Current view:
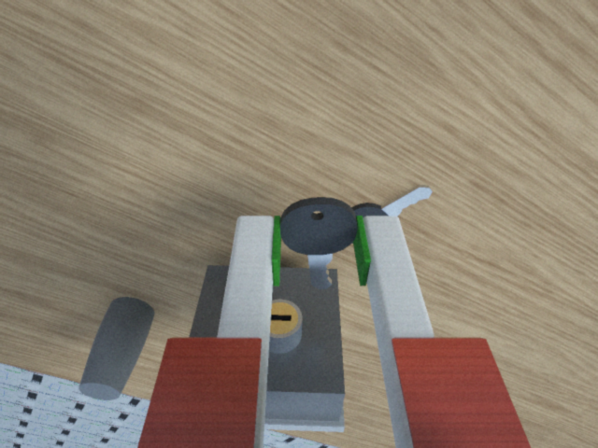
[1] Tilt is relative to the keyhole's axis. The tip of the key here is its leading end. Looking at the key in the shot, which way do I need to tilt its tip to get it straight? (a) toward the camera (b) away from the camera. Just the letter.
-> a

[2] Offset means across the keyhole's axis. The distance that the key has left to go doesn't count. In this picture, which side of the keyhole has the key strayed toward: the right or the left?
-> It has strayed toward the right.

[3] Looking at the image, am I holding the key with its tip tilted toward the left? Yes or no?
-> No

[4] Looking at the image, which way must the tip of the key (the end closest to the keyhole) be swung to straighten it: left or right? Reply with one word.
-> left

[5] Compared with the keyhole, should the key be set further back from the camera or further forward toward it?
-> Further forward

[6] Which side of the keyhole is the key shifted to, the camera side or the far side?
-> The far side, 8.3 mm.

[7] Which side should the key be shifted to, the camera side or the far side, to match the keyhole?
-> The camera side, 8.3 mm.
